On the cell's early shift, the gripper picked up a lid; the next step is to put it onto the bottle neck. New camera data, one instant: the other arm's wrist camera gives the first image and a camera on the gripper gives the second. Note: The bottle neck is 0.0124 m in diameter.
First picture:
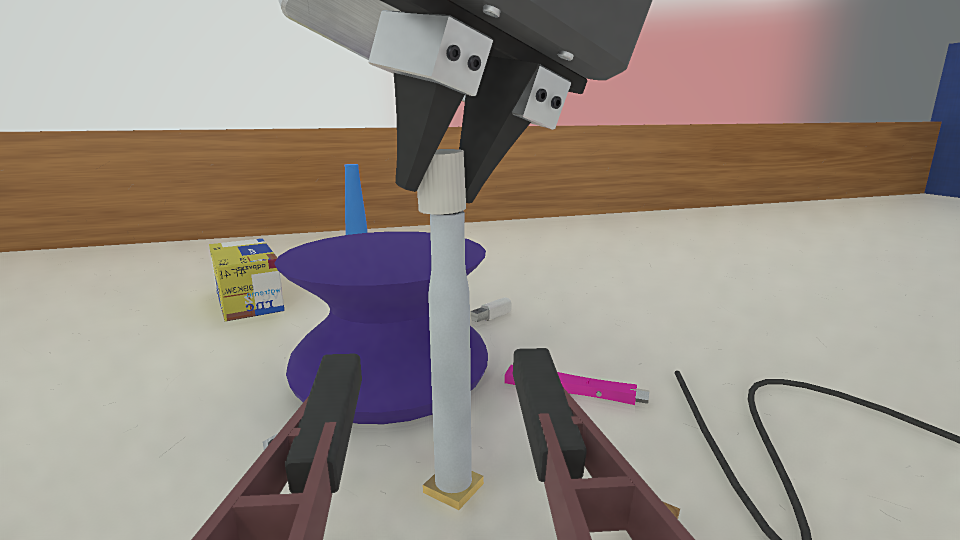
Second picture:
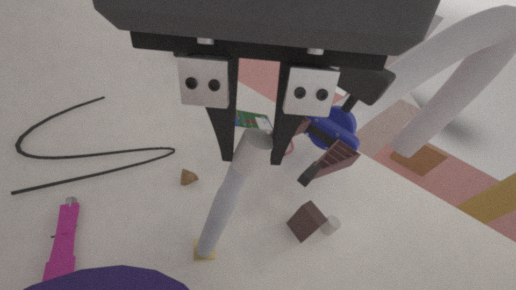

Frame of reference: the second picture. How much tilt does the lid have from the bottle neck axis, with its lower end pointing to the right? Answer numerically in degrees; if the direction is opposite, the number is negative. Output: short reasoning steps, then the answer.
Lower end at (245, 164)
20 mm back along its center line: (259, 138)
If it were straight, that would be at (257, 137)
The difference has a component of 2.1 px to the right
At about 2.0 px/mm, that's 2.1 / 2.0 = 1.0 mm
Its upper end leans asin(1.0 / 20) = 3° that way, so its lower end points to the left
Answer: -3
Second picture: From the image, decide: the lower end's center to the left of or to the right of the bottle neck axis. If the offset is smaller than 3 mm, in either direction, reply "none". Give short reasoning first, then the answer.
Lower end at (245, 164), bottle neck at (241, 164)
Gap along the axis ≈ 1.1 mm
Pushed straight on, it lands at (244, 165)
Its miss has a component of 3.0 px to the right
Scale that way ≈ 1.77 px/mm
Offset = 3.0 / 1.77 = 1.7 mm
Answer: none
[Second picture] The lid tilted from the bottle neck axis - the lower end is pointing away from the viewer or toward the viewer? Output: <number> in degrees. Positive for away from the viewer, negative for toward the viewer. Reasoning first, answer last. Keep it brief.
Lower end at (245, 164)
20 mm back along its center line: (259, 138)
If it were straight, that would be at (257, 137)
The difference has a component of 0.5 px away from the viewer
At about 1.14 px/mm, that's 0.5 / 1.14 = 0.4 mm
Its upper end leans asin(0.4 / 20) = 1° that way, so its lower end points toward the viewer
Answer: -1
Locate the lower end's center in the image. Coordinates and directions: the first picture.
(442, 209)
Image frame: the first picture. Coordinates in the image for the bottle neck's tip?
(447, 211)
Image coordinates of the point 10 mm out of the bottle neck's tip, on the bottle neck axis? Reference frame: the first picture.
(446, 183)
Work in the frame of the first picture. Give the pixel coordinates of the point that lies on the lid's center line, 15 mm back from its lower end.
(439, 166)
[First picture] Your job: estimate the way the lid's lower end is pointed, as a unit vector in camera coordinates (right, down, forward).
[0.04, 0.94, 0.33]
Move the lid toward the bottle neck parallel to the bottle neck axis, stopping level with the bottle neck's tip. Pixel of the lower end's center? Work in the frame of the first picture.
(442, 212)
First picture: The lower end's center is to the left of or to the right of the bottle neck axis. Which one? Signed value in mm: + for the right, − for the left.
-1.6
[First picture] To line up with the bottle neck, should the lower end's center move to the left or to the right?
right
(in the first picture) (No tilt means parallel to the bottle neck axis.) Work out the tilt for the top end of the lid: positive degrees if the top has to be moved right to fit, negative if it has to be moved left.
+2°
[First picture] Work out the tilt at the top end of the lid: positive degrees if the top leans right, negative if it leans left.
-2°
